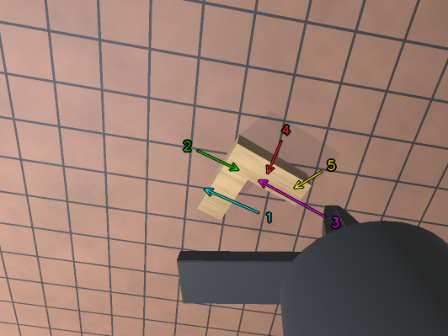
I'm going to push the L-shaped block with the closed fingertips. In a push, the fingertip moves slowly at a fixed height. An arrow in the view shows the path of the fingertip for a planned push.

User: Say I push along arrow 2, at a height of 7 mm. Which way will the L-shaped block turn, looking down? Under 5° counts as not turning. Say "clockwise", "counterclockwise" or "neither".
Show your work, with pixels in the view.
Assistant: The push goes from [197, 150] to [237, 169].
In the view, it goes mostly right.
The center of mass is at [249, 177].
The push's line passes through the center of mass.
Pushing right, through the center of mass, slides it with almost no turn.
Answer: neither
